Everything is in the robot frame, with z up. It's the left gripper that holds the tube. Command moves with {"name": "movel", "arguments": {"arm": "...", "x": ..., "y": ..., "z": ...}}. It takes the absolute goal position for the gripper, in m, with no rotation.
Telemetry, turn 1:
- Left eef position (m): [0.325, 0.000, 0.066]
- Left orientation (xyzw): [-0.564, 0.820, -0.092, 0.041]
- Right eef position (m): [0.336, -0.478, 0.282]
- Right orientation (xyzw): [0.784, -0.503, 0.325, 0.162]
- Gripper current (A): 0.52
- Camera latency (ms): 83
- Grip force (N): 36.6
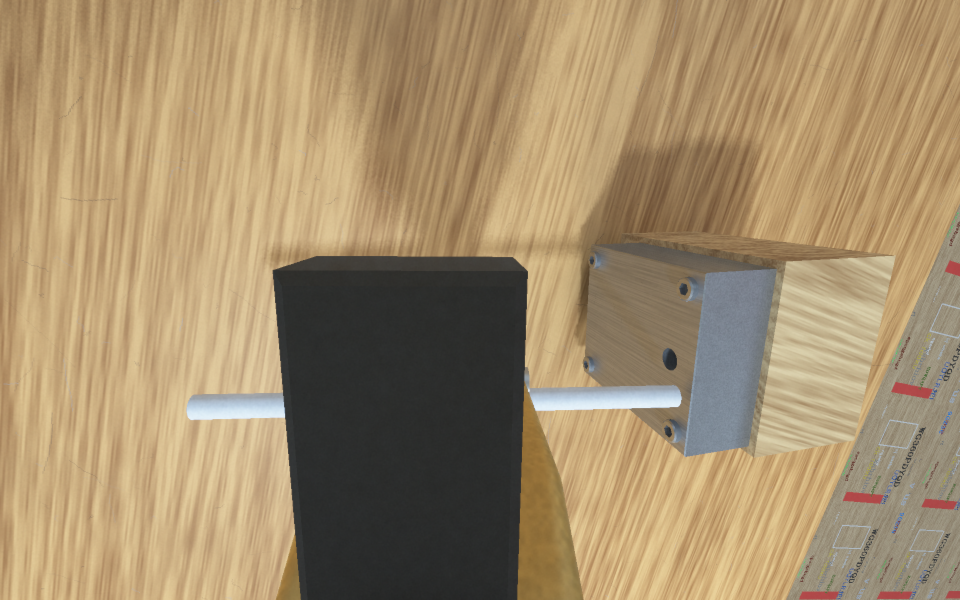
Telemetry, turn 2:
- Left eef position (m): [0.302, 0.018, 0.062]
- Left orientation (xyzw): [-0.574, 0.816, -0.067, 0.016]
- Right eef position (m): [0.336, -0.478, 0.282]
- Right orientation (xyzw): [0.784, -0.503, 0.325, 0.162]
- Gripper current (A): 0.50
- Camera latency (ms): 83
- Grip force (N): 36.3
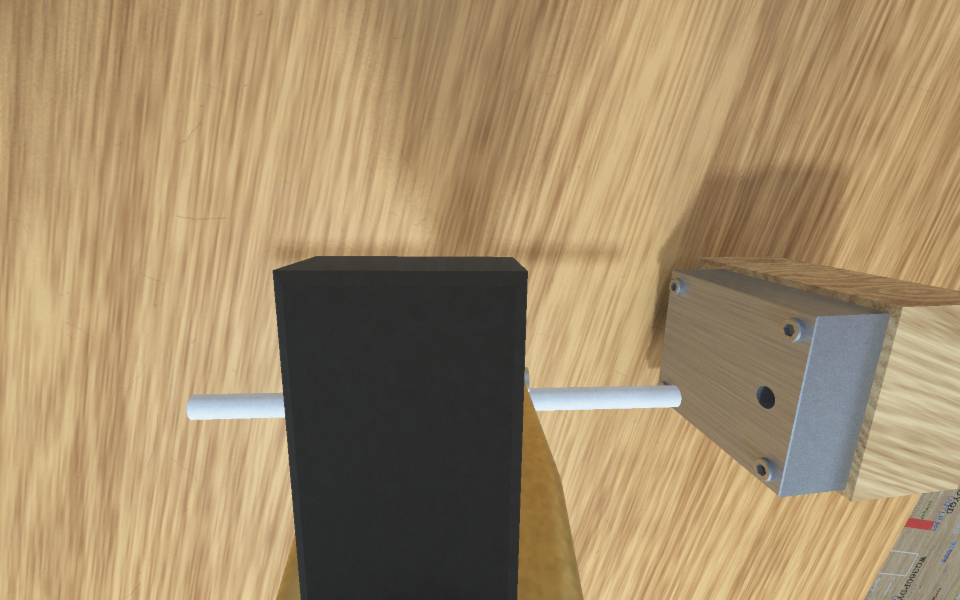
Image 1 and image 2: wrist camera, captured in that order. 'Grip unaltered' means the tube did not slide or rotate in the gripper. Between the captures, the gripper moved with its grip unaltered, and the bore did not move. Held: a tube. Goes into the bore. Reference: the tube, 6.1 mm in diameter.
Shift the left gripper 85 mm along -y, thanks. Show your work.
Now at [0.302, 0.018, 0.062]
Move by [0.000, -0.085, 0.000]
x: 0.302 + 0.000 = 0.302
y: 0.018 - 0.085 = -0.067
z: 0.062 + 0.000 = 0.062
Answer: {"name": "movel", "arguments": {"arm": "left", "x": 0.302, "y": -0.067, "z": 0.062}}
